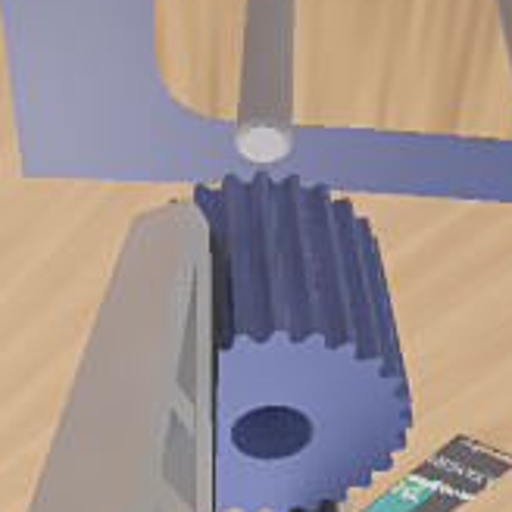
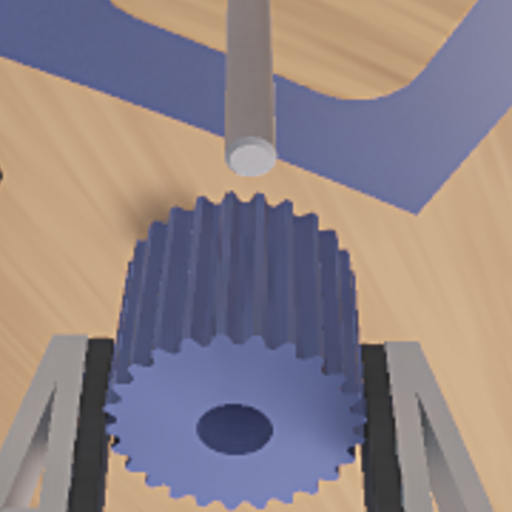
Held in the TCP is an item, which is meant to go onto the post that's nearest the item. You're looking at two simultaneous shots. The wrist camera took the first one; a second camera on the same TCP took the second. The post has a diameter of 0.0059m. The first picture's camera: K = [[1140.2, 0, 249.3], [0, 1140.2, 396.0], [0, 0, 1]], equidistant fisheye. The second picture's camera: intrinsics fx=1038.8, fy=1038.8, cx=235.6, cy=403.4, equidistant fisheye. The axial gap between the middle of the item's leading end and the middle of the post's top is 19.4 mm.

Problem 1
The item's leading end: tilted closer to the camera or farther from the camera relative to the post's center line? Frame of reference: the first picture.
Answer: farther
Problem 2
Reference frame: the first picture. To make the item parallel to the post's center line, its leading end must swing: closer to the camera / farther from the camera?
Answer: closer
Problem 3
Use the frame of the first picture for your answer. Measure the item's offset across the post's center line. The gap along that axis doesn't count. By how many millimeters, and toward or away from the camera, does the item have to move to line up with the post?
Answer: 1 mm away from the camera.
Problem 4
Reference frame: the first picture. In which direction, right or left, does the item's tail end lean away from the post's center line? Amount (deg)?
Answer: 5 deg right
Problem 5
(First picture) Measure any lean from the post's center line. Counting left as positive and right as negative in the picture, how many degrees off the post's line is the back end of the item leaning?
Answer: -5°
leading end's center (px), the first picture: (256, 270)
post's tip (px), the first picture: (263, 144)
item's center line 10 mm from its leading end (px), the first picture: (264, 349)
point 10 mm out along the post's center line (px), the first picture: (260, 210)
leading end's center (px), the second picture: (240, 284)
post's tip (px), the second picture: (250, 160)
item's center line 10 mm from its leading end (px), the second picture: (237, 355)
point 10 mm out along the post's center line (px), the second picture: (251, 222)
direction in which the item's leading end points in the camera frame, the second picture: [0.03, -0.73, 0.68]
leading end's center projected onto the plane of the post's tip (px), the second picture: (240, 157)
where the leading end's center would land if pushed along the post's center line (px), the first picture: (263, 135)
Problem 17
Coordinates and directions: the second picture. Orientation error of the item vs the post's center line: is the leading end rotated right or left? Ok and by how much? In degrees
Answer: 2 deg right
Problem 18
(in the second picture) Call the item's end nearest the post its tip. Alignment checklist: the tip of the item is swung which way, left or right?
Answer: right
